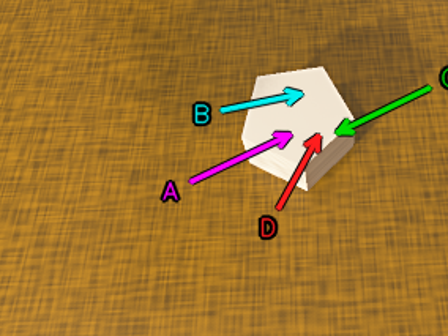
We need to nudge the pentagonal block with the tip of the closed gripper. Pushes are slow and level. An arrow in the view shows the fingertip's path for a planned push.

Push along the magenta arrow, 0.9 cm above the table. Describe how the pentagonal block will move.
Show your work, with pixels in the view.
The push goes from (191, 181) to (289, 134).
In the view, it goes mostly right.
The center of mass is at (298, 125). Projected to the push's height, it's at (298, 131).
The push's line passes through the center of mass.
Pushing right, through the center of mass, slides it with almost no turn.
Answer: It slides along with almost no turn.
